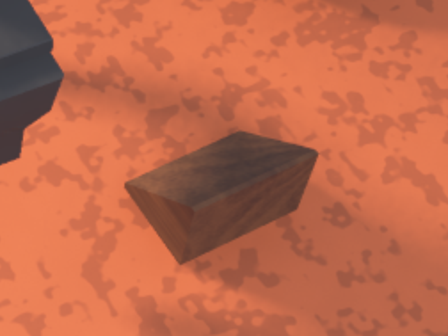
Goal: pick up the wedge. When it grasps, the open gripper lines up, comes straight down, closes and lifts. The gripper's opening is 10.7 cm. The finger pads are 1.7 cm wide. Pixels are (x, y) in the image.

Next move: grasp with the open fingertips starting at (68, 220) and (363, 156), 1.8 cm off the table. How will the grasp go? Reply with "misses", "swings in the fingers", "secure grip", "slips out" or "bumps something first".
secure grip
